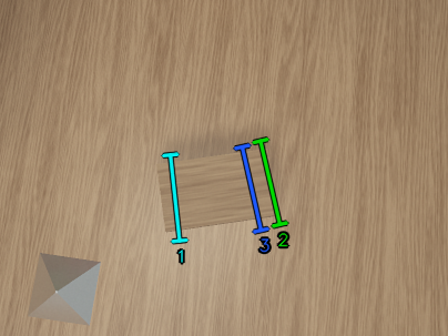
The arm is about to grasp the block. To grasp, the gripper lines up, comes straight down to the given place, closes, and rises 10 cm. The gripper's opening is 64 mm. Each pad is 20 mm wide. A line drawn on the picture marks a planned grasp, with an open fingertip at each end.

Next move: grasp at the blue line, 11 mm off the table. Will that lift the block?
Yes.
